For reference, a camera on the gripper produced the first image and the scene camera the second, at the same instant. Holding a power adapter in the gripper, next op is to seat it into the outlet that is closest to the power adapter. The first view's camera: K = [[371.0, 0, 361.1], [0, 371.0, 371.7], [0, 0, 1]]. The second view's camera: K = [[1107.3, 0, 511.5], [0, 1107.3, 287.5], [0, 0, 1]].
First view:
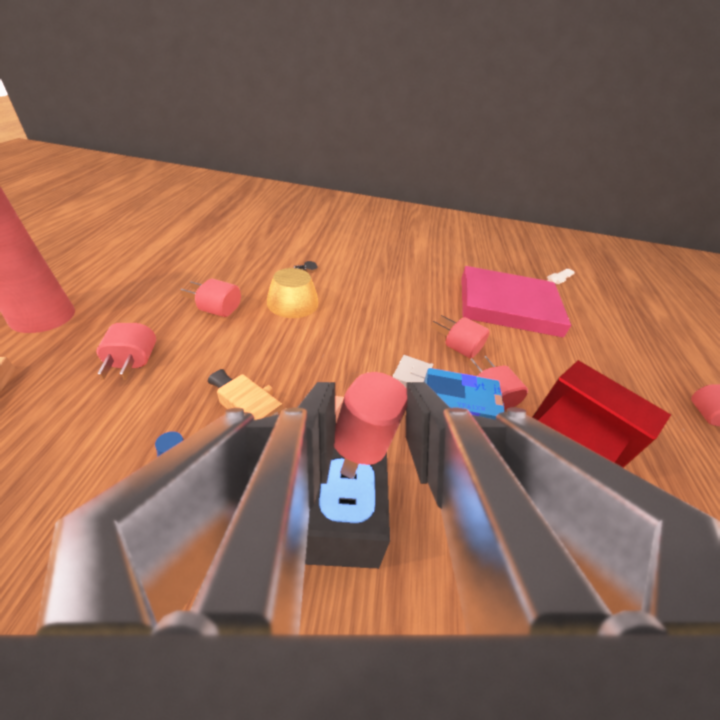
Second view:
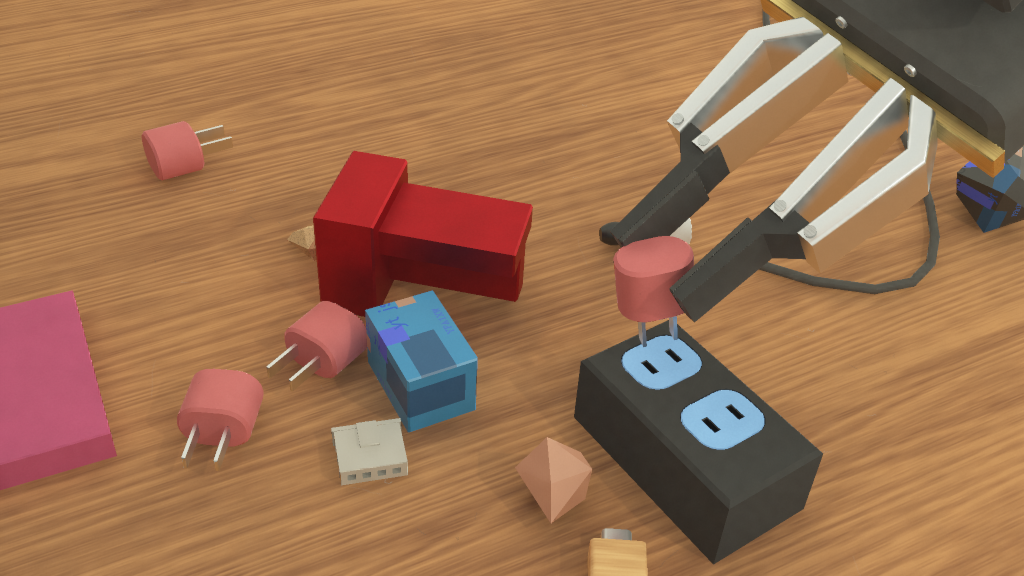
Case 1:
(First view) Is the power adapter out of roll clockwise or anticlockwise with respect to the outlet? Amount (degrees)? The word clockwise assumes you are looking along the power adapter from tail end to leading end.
clockwise, 23°
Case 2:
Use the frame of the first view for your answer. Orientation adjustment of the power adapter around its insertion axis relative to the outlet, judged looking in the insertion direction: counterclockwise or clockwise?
counterclockwise
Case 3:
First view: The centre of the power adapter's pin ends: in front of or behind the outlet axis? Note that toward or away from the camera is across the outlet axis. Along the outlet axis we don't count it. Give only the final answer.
behind
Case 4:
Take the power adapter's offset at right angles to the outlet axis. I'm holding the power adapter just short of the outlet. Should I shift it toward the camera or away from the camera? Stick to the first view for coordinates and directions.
I should shift it toward the camera.
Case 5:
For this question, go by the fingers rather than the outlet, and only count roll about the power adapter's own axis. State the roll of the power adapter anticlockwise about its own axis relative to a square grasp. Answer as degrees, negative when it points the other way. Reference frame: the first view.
-23
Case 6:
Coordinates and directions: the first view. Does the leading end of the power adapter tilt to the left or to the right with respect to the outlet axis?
left
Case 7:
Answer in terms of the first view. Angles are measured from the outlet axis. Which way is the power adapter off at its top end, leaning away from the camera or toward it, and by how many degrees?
Away from the camera, 7°
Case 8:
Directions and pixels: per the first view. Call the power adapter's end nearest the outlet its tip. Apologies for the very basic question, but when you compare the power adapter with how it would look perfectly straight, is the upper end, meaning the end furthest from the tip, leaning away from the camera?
Yes
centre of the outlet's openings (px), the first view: (348, 488)
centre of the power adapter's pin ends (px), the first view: (352, 465)
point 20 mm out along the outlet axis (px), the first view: (352, 464)
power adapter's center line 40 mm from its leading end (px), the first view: (377, 399)
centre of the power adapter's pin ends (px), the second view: (658, 339)
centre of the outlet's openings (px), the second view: (661, 361)
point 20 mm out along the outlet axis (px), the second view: (668, 325)
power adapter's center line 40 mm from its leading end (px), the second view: (653, 259)
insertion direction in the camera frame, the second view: [-0.05, 0.75, 0.66]
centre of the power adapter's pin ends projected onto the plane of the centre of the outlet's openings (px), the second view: (653, 363)
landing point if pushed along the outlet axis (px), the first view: (350, 481)
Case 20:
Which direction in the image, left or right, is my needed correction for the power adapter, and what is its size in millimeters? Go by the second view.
Right, 3.0 mm
